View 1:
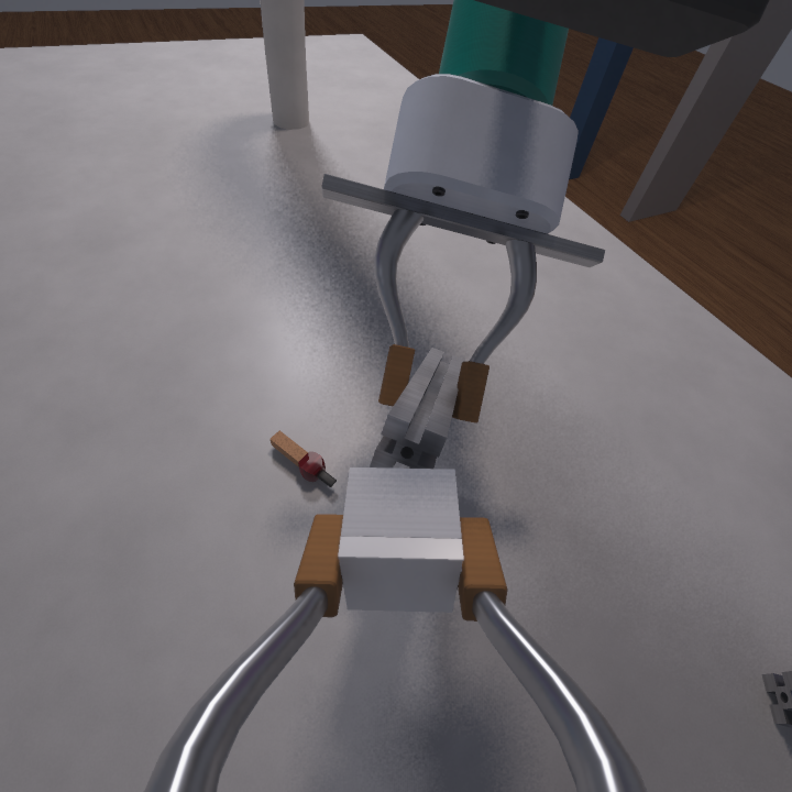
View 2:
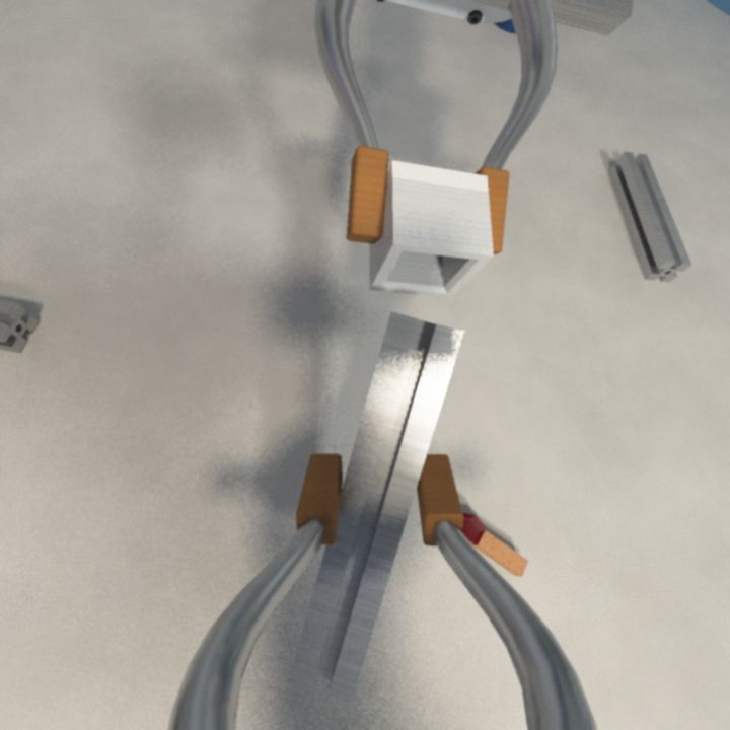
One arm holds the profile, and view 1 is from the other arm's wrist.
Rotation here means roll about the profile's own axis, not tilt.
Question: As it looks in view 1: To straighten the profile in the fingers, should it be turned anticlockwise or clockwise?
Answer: Anticlockwise
